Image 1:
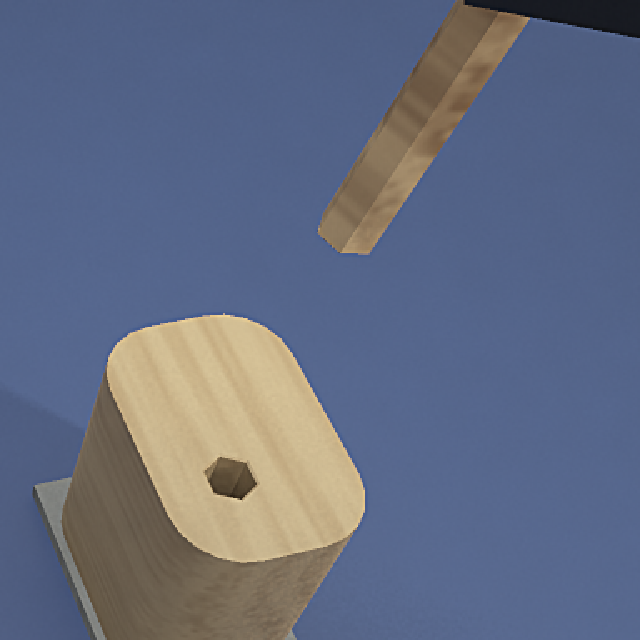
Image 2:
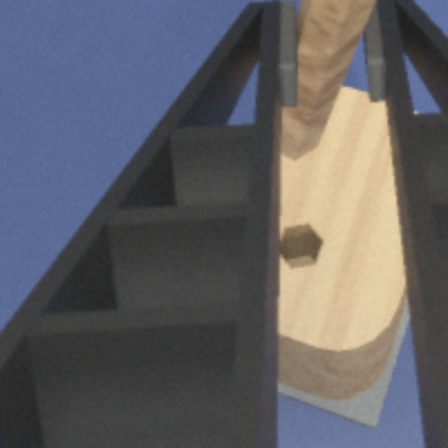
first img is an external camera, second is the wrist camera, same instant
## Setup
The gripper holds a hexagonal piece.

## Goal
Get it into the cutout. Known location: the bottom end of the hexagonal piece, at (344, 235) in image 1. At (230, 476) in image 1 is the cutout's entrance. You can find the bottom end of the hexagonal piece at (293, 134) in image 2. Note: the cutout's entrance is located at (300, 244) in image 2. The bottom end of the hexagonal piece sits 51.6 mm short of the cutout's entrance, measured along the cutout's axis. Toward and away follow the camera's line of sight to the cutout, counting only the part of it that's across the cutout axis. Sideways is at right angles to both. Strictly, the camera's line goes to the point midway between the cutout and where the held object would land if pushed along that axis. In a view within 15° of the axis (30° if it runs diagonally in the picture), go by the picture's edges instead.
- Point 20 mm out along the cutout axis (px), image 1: (269, 396)
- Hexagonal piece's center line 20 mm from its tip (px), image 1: (430, 104)
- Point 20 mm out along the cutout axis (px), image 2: (297, 208)
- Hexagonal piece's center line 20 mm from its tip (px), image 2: (309, 85)
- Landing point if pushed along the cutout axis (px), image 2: (300, 244)
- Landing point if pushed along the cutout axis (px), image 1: (230, 476)
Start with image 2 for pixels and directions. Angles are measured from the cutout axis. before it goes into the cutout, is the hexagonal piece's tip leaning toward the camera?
no
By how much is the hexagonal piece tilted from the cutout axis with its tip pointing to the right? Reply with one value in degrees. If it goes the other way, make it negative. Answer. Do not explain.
-7
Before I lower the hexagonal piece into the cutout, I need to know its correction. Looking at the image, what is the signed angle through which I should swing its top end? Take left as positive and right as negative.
7°
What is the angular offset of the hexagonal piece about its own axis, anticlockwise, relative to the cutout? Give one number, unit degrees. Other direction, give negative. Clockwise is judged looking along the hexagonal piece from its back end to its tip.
22
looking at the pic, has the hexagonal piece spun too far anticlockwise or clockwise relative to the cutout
anticlockwise
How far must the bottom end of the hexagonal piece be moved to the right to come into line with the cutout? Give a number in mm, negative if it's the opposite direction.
0.0
